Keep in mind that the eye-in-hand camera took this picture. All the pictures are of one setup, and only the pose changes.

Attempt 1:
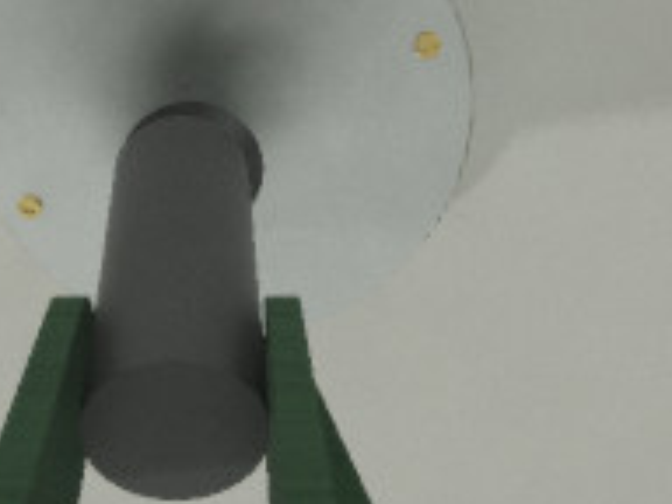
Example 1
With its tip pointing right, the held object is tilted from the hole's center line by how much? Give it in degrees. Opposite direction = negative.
-1.9
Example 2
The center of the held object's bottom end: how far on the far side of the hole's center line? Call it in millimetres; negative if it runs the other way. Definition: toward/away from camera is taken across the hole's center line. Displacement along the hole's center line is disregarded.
1
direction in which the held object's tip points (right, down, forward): [-0.02, -0.58, 0.81]

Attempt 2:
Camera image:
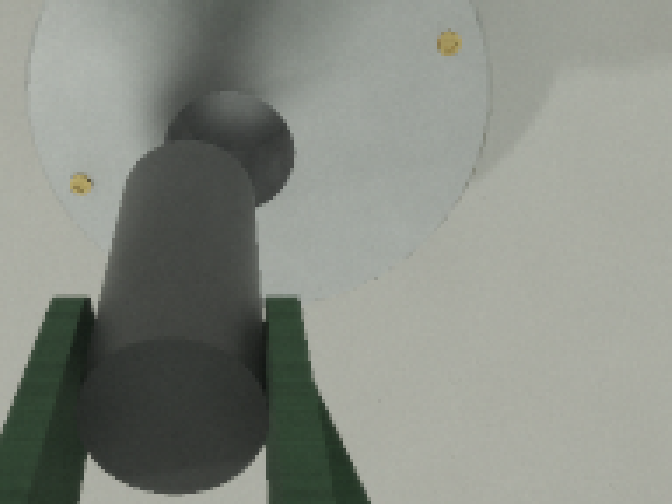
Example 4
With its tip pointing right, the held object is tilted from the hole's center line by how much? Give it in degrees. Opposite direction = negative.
-2.1
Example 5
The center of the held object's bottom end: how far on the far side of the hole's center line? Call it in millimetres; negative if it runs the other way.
3
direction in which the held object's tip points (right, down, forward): [0.00, -0.48, 0.88]

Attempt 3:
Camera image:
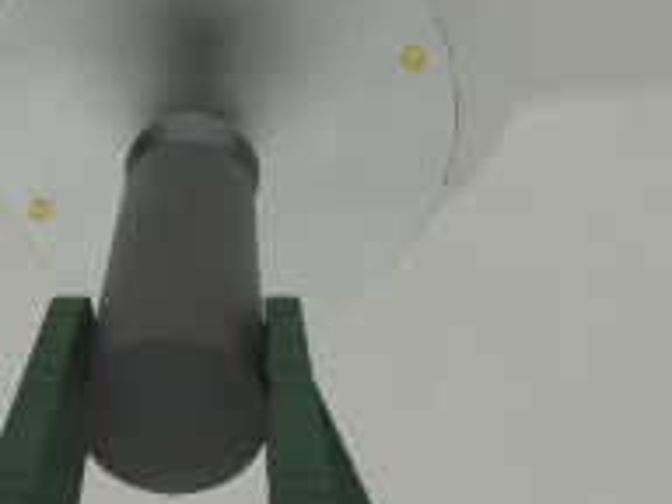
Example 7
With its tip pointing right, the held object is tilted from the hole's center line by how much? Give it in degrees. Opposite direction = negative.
0.0
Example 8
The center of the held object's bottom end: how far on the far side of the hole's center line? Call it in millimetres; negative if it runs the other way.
0
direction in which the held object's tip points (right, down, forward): [0.00, -0.48, 0.87]
